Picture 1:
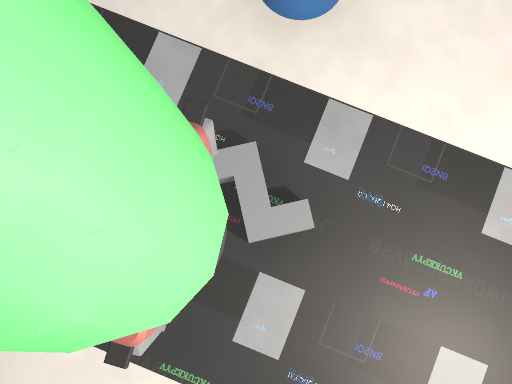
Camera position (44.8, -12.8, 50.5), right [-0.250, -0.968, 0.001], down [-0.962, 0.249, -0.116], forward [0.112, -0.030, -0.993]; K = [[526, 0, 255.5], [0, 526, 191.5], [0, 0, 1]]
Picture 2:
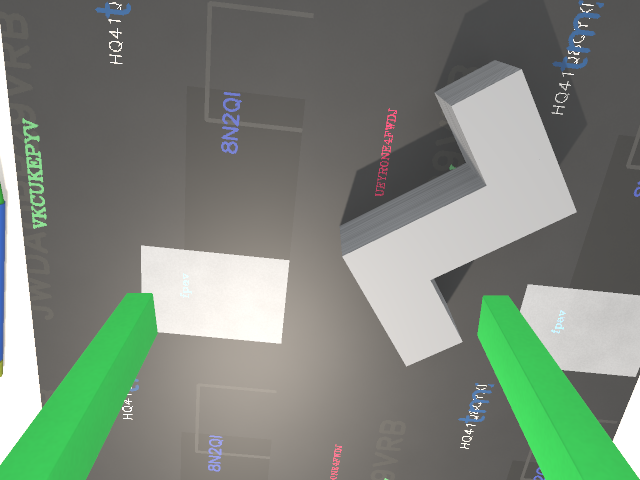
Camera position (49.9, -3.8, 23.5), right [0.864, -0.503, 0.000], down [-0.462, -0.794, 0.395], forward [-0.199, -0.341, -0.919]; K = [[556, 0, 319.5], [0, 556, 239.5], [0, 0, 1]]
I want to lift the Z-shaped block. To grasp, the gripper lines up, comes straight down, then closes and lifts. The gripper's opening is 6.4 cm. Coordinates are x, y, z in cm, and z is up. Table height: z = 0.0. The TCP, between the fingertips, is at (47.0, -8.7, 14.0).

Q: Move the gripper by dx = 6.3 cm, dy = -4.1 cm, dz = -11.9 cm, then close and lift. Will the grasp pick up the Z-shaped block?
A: Yes.
